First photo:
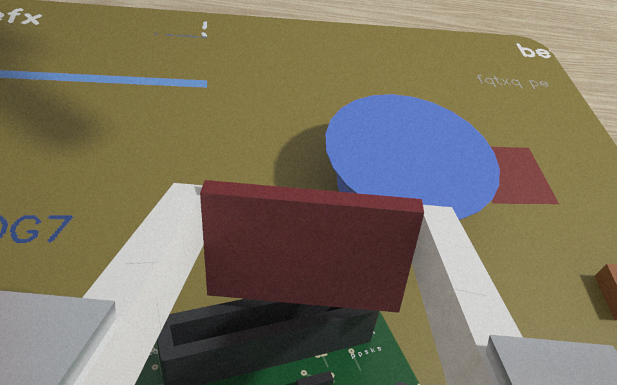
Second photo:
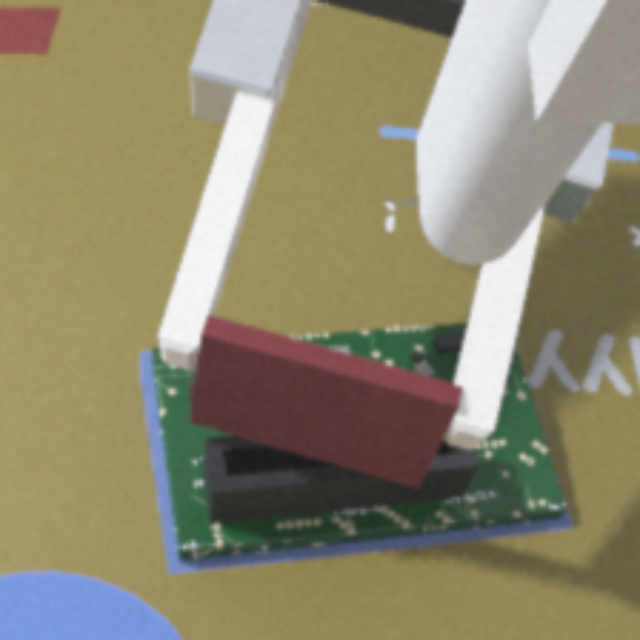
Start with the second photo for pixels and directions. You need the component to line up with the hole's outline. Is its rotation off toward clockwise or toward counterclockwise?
It's off toward clockwise.

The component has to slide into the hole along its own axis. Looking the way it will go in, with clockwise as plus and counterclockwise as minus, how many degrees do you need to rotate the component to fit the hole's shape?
-23.3°

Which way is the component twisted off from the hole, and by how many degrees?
Clockwise, 23.3°

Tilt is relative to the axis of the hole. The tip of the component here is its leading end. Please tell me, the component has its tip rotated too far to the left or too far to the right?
Too far to the left.

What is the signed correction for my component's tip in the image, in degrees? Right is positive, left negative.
2.3°

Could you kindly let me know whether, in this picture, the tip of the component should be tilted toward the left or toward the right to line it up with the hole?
The tip should be tilted toward the right.

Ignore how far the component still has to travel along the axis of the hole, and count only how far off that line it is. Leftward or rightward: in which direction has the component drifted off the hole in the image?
Leftward

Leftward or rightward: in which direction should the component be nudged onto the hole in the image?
Rightward

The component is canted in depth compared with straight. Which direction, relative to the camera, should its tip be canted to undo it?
Toward the camera

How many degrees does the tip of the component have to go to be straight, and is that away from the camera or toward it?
2.1°, toward the camera

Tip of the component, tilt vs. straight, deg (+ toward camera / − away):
-2.1°

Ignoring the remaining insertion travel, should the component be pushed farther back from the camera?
Yes.

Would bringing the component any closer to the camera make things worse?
Yes
